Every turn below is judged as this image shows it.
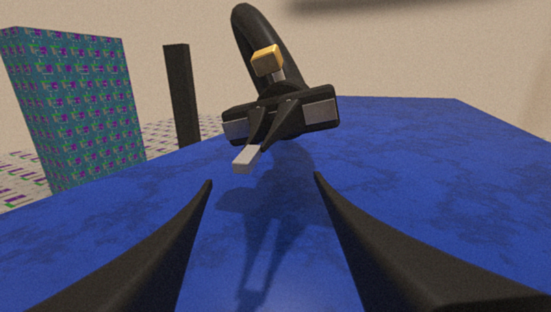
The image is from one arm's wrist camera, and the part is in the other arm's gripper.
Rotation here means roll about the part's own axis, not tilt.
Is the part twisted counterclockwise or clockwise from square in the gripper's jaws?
Clockwise
